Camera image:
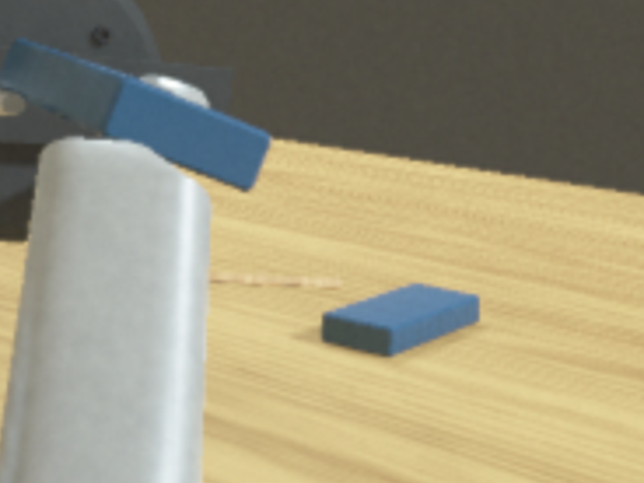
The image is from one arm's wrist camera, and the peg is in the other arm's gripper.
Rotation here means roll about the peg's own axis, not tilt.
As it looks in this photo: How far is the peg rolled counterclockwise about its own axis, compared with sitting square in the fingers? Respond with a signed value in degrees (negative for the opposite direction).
-16
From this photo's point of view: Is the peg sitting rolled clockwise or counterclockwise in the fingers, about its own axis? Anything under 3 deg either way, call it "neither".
Clockwise
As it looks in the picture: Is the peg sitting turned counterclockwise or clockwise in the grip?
Clockwise
